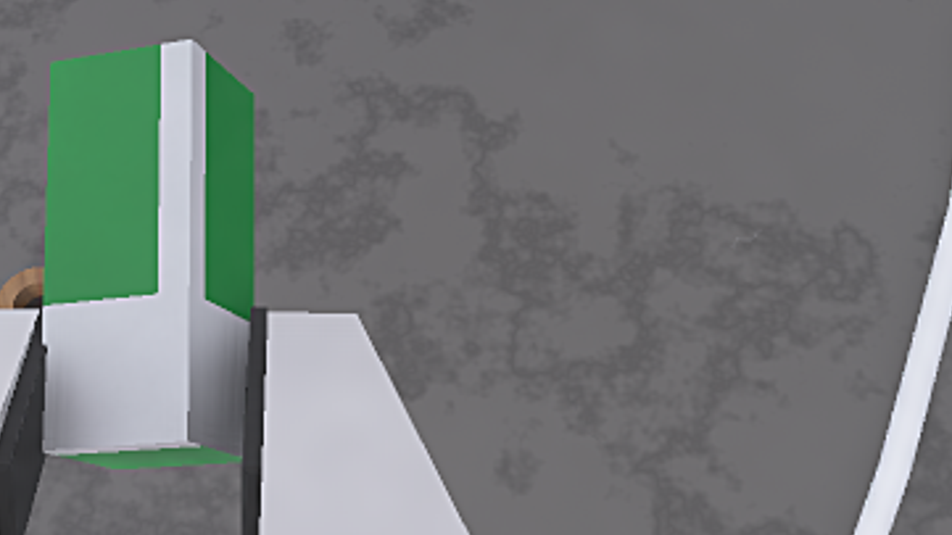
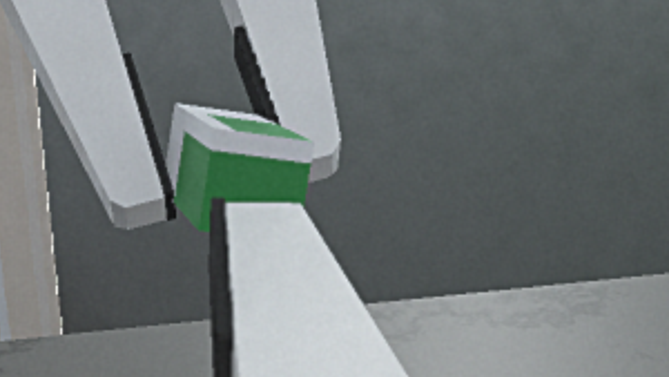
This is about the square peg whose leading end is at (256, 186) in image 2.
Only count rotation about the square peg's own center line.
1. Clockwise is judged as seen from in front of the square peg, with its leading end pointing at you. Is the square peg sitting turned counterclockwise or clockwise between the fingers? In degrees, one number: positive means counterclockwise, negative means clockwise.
-22

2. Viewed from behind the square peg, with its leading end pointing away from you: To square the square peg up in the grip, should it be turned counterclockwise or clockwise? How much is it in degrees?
22 deg clockwise

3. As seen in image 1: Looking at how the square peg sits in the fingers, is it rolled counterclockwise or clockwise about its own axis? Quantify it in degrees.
22 deg counterclockwise

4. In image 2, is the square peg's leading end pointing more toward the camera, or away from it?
toward

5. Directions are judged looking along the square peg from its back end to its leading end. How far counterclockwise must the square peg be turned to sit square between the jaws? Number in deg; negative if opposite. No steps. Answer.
-22

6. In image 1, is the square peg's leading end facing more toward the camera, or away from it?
away
